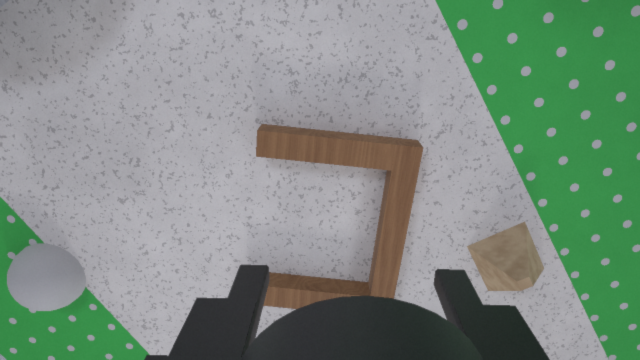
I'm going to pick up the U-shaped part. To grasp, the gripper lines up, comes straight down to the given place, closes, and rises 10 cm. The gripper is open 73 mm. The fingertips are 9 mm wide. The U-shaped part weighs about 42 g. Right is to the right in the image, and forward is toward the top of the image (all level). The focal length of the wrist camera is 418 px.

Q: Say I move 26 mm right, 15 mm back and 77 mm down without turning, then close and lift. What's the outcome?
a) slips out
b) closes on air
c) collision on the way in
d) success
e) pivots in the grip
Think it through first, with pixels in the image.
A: Open fingertips: (329, 223) and (445, 226)
Their height above the table: 6 mm
Way in: clear.
The fingers overlap it by 10 mm from their tips.
Width at the pads: 15 mm
Once gripped, the pads press on it about 5° from head-on.
Weight: about 42 g
Center of mass: (349, 228), 27 mm horizontally from the middle of where it's gripped
The pads can hold that.
Answer: d

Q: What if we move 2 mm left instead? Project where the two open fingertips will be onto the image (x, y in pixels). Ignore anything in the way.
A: (265, 272) and (429, 275)

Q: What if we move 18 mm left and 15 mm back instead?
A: (231, 299) and (389, 303)
